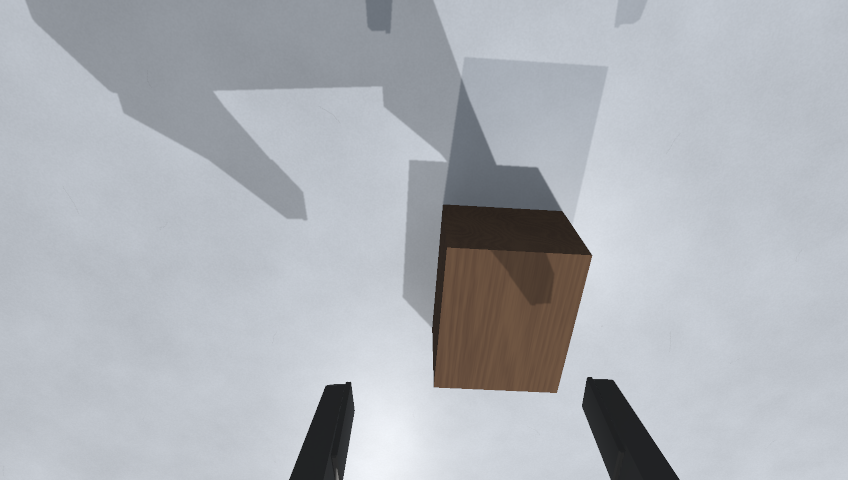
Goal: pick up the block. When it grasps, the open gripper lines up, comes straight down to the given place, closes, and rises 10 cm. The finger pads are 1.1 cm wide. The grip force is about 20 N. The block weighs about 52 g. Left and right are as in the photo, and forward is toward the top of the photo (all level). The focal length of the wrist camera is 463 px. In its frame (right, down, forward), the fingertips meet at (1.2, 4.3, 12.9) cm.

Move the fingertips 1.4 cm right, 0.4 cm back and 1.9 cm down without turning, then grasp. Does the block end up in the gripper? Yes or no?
No
